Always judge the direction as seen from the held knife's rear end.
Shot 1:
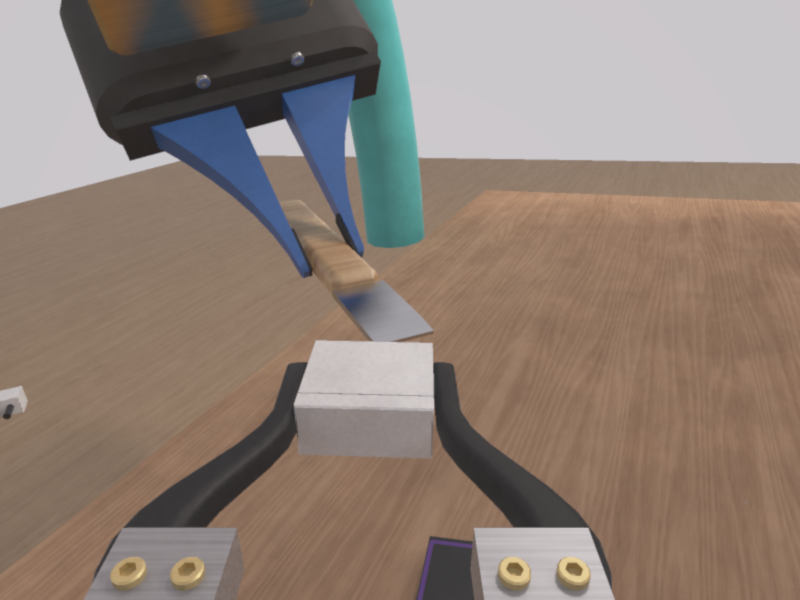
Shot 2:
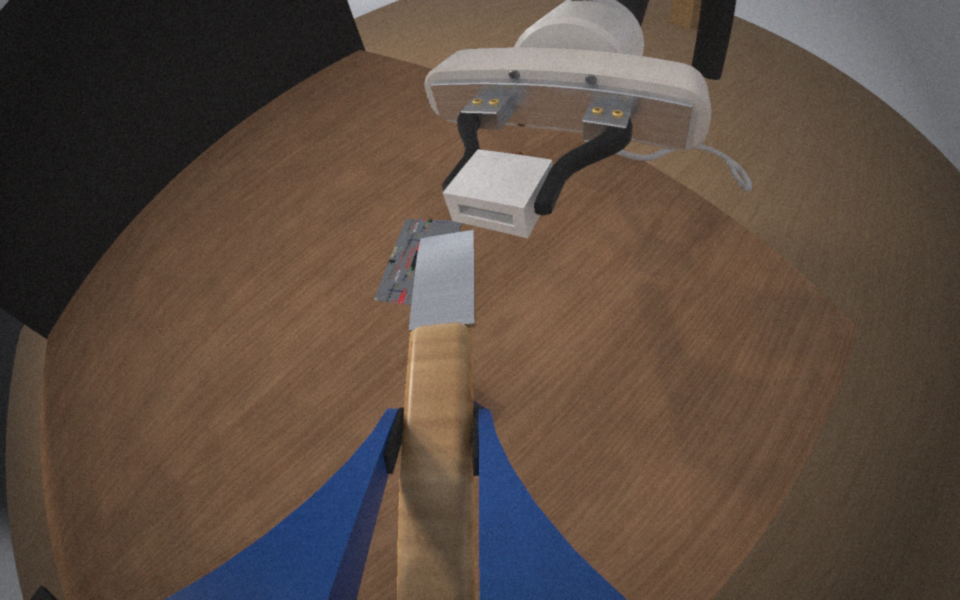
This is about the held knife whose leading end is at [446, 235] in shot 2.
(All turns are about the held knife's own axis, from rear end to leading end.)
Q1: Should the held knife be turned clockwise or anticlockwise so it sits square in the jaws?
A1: Clockwise

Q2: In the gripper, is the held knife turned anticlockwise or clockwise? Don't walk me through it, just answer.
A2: Anticlockwise
